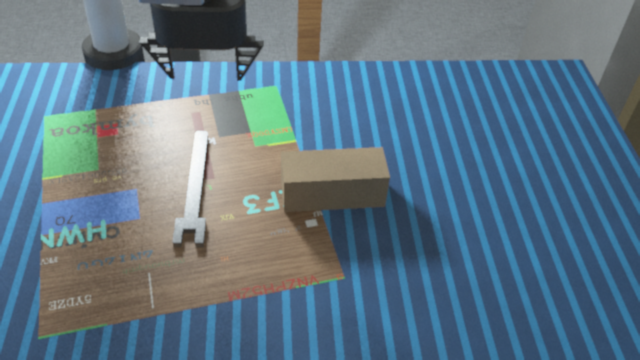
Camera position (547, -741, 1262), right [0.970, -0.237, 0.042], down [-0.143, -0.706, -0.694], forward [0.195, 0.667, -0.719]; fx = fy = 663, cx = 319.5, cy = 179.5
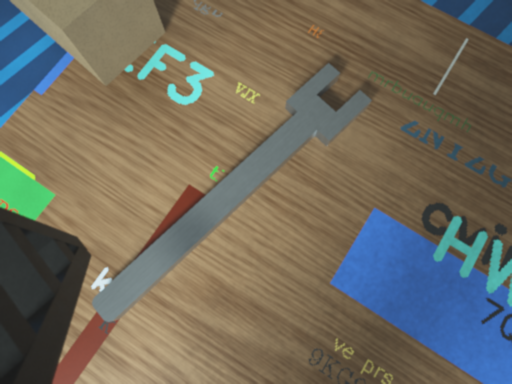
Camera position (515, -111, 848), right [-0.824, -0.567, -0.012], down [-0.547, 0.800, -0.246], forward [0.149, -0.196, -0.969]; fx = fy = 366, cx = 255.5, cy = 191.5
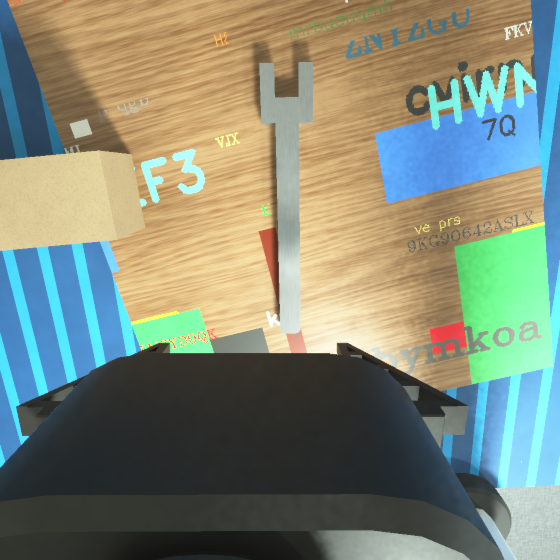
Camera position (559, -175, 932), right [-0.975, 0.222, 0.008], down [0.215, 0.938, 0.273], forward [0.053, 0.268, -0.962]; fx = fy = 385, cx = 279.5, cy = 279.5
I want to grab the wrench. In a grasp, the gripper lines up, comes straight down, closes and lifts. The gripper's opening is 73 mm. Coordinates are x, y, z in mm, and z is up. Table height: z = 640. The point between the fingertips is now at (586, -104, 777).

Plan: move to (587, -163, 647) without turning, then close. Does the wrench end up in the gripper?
No.

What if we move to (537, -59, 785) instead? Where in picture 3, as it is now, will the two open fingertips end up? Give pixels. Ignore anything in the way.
(301, 422) and (465, 421)

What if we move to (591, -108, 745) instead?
(175, 316) and (316, 316)
